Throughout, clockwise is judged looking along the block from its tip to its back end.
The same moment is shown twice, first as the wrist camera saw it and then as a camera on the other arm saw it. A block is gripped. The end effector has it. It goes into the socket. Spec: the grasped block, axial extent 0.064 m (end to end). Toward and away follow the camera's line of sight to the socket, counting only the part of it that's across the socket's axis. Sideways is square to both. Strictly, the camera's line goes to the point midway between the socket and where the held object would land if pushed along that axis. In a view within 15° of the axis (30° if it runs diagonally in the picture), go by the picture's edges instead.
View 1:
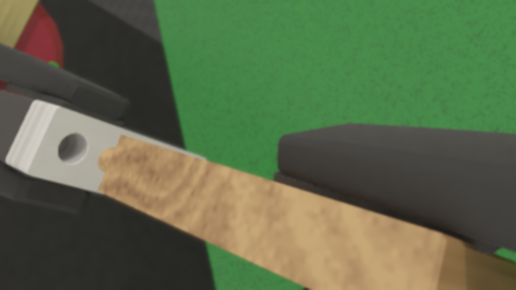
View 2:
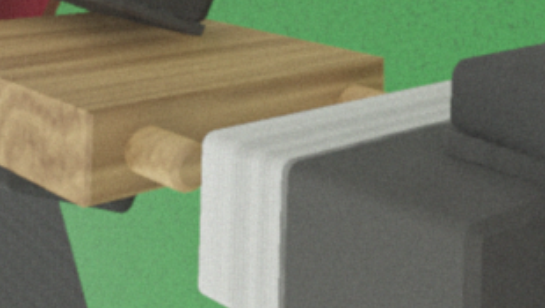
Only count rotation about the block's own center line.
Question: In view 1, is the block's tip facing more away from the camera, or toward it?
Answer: Away
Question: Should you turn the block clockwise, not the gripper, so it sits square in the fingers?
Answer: Yes
